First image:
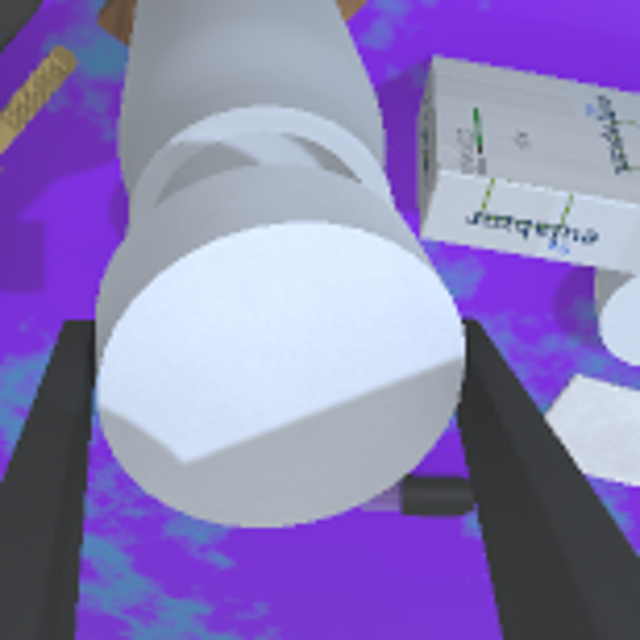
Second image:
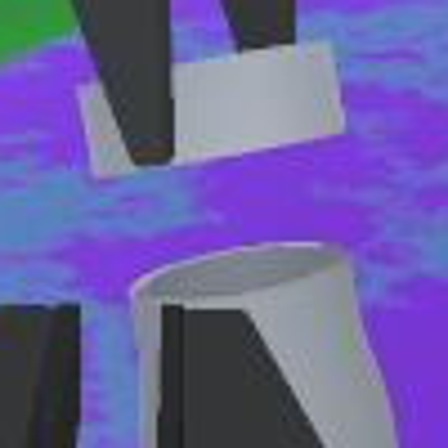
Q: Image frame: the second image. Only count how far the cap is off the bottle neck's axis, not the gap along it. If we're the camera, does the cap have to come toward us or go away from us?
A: away from us
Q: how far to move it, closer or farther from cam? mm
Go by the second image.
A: farther, 1 mm
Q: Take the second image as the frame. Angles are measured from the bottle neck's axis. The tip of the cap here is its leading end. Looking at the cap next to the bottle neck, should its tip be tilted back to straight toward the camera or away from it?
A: Its tip should be tilted back away from the camera.
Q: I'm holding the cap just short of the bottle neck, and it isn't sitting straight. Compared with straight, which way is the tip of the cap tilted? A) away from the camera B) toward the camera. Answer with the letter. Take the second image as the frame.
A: B
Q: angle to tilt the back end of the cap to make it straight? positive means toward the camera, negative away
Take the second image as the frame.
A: +6°
